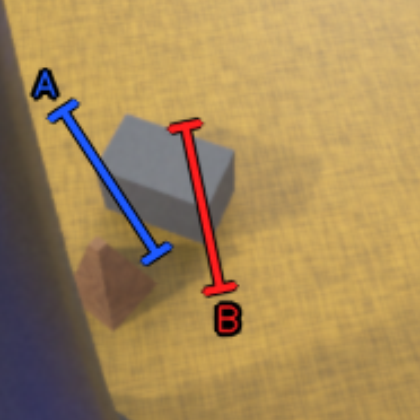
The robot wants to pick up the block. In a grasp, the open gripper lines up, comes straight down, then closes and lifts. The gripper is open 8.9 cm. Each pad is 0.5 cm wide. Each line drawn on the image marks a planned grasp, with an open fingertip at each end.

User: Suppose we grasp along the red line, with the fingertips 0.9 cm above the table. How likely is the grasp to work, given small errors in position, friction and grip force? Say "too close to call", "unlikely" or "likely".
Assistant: likely
